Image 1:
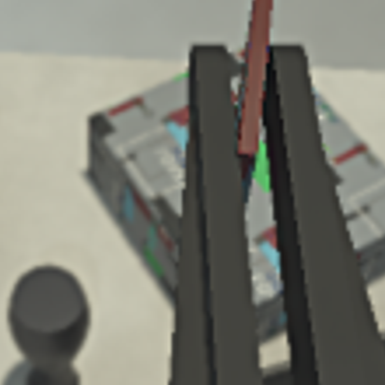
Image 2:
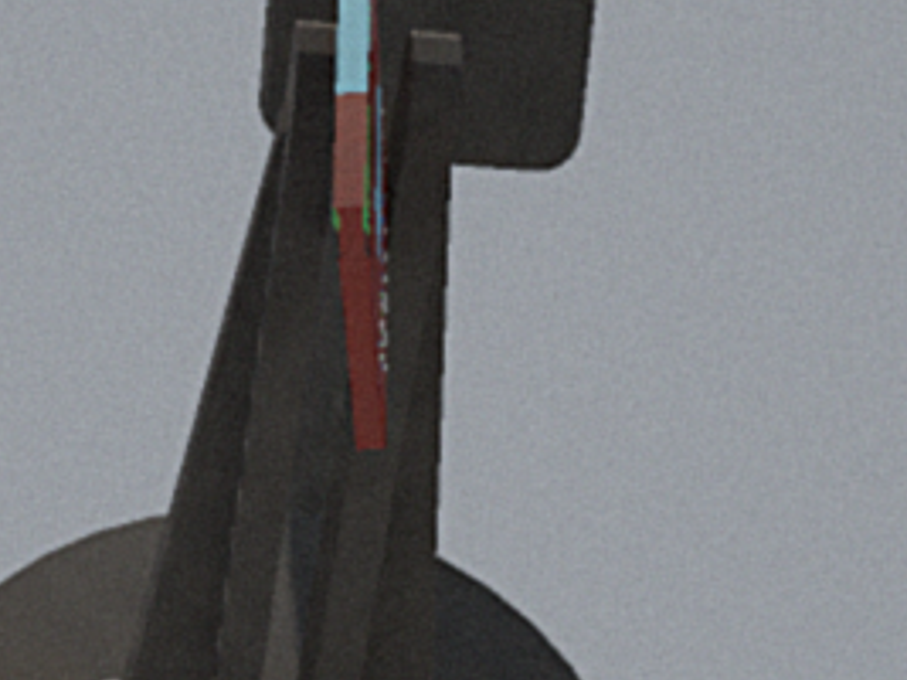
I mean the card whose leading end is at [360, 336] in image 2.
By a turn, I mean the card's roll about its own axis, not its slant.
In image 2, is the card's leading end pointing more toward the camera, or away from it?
toward
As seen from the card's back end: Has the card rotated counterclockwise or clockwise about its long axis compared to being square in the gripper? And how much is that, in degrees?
clockwise, 10 degrees
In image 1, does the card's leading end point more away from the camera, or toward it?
away
